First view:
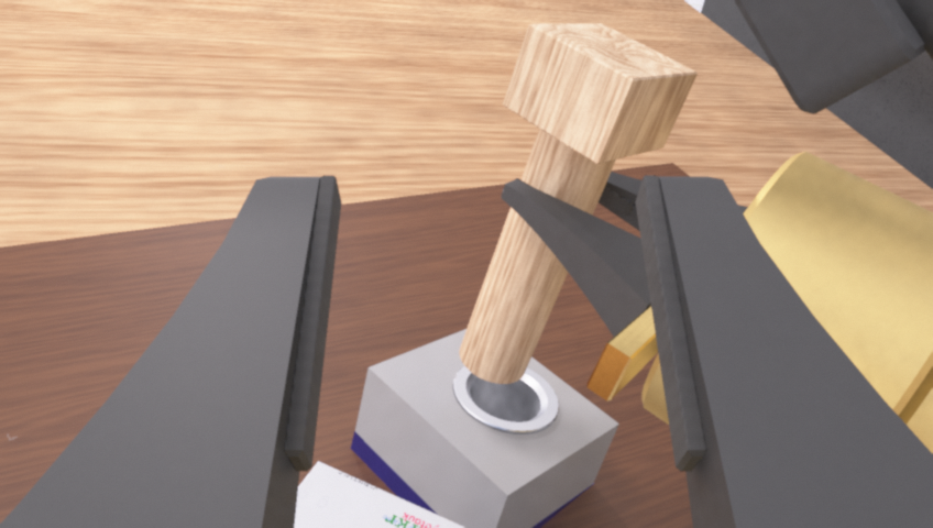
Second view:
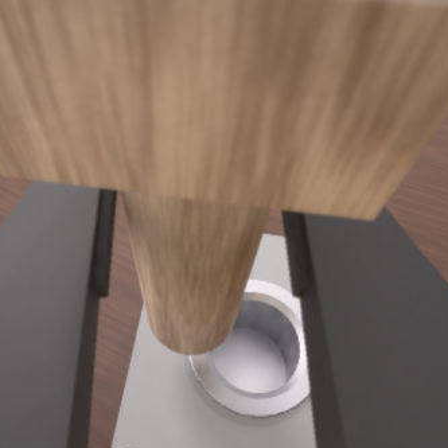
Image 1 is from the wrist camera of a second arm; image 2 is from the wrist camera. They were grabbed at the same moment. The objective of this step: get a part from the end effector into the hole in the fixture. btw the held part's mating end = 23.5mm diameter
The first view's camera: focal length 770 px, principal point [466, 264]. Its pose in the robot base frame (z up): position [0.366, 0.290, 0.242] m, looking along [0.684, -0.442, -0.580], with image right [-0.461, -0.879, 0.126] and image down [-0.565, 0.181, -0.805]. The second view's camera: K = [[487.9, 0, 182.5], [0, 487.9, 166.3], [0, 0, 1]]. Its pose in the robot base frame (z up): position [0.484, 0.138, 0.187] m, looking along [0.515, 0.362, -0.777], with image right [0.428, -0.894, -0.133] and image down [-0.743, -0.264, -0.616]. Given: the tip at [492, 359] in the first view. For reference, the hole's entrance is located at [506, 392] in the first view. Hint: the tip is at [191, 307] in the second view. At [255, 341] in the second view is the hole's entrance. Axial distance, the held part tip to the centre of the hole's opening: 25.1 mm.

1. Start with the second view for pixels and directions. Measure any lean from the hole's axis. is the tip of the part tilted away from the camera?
yes
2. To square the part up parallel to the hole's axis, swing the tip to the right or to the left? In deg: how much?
1 degree right
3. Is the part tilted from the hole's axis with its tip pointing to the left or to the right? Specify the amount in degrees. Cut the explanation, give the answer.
1 degree left
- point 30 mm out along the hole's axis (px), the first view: [527, 328]
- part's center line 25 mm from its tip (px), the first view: [515, 302]
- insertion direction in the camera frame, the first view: [-0.22, 0.84, 0.49]
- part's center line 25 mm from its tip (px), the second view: [193, 272]
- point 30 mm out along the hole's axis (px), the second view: [269, 304]
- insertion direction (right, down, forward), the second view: [0.00, 0.60, 0.80]
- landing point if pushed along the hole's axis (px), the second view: [190, 338]
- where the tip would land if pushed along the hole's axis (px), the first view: [475, 414]
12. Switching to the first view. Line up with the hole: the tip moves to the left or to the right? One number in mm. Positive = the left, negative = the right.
-8.4
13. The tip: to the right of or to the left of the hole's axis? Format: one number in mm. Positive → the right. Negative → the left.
-8.4
